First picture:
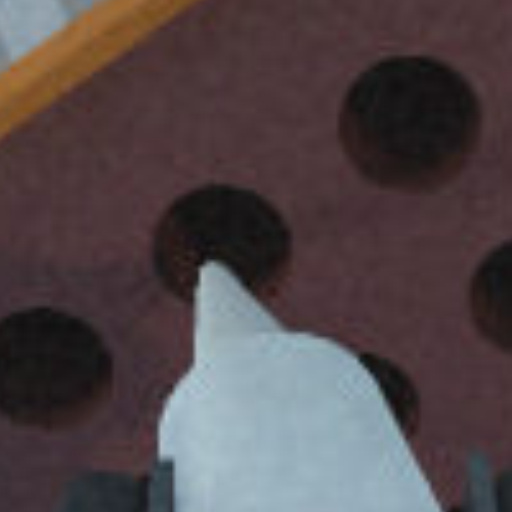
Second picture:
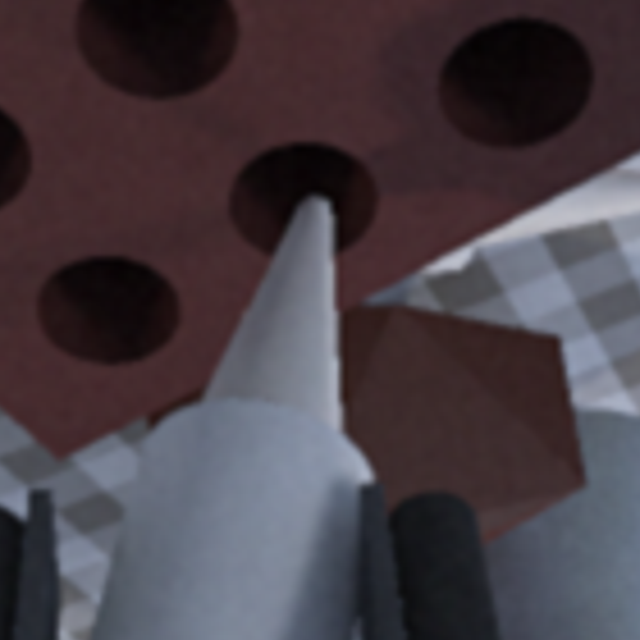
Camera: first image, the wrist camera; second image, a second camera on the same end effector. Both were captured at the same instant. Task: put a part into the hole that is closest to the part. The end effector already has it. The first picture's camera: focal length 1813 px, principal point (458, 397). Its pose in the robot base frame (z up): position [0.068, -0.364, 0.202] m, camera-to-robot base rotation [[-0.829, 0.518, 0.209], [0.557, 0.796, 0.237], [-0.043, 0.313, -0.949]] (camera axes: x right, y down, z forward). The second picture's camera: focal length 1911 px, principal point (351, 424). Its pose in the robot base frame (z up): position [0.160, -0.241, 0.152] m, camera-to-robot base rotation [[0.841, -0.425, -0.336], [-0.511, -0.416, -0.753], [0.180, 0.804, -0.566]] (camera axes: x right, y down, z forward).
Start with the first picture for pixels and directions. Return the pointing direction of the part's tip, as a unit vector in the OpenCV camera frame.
[-0.26, -0.44, 0.86]
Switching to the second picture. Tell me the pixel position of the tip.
(315, 209)
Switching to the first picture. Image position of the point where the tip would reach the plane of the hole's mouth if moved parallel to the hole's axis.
(213, 263)
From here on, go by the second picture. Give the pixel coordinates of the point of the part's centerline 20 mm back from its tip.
(278, 381)
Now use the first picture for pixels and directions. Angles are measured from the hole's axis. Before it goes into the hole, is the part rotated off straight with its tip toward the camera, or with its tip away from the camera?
It's rotated with its tip away from the camera.
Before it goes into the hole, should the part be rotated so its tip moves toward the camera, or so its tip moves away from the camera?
It should be rotated so its tip moves toward the camera.
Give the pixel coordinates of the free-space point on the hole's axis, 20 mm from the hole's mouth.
(212, 354)
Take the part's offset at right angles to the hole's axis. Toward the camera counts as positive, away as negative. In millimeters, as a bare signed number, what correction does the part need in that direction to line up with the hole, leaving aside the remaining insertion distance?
1.3
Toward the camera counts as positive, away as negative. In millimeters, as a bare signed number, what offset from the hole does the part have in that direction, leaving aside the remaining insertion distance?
-1.3
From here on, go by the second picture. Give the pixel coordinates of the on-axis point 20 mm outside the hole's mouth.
(317, 369)
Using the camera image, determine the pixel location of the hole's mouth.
(303, 203)
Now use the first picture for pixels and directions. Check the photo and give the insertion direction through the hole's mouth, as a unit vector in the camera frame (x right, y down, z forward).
[-0.08, -0.47, 0.88]
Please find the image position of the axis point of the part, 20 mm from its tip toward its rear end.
(250, 374)
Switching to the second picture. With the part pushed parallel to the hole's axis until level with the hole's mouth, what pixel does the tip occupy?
(313, 191)
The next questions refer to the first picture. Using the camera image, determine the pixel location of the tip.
(212, 274)
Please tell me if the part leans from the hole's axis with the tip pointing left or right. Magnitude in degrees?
11° left
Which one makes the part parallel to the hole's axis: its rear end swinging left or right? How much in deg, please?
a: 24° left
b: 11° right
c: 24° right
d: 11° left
d
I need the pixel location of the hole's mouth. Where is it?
(222, 250)
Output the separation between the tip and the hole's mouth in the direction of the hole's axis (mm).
2.4
